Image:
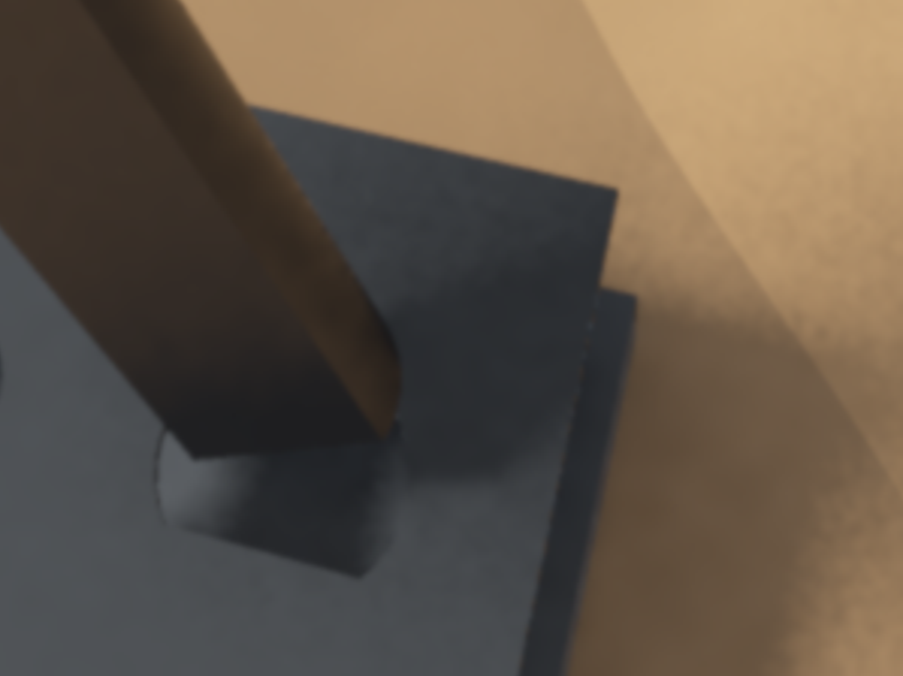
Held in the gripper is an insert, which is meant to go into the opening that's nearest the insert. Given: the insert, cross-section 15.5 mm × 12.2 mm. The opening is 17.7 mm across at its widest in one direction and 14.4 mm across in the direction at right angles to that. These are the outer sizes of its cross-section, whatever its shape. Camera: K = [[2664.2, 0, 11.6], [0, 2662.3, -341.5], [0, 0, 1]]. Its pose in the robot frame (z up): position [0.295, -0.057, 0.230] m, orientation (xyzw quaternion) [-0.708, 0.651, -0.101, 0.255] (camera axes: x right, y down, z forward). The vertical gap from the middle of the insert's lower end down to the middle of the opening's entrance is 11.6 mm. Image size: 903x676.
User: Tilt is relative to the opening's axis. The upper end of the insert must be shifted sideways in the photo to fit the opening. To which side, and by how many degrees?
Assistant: Right, 11°
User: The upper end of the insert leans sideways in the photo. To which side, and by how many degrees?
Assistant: Left, 11°
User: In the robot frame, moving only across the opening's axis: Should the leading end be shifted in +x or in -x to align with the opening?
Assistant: -x
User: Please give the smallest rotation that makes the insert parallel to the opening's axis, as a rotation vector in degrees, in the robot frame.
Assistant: [12, -8, 0]
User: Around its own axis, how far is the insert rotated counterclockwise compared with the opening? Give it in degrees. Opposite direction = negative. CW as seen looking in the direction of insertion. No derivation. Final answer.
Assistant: 17
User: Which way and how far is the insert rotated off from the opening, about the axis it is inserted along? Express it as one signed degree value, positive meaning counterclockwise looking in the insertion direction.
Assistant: +17°
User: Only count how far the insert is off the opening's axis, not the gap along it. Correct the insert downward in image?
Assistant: Yes
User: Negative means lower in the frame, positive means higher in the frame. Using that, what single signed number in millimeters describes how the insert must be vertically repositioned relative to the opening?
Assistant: -2.4 mm
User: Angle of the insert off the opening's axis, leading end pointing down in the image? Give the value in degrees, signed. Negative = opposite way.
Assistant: 9
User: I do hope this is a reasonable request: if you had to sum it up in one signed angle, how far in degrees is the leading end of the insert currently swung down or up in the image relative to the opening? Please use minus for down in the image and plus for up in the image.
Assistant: -9°
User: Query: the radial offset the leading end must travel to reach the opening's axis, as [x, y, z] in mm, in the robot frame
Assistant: [-2.6, 1.6, 0.0]
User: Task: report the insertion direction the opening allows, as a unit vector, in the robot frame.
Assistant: [0.00, 0.00, -1.00]
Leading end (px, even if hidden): (290, 392)
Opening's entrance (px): (281, 471)
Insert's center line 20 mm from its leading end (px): (193, 259)
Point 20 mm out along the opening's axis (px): (248, 397)
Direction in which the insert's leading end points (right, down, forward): [0.37, 0.60, 0.71]
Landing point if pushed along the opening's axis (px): (307, 435)
